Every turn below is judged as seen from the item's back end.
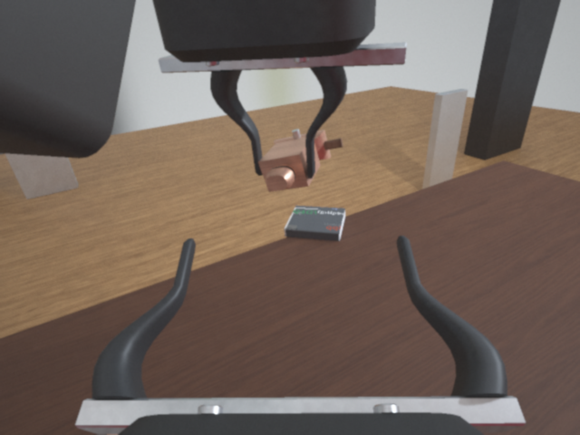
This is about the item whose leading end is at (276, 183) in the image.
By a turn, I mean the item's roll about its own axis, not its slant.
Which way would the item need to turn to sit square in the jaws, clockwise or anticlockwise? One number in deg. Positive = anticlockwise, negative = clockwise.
13
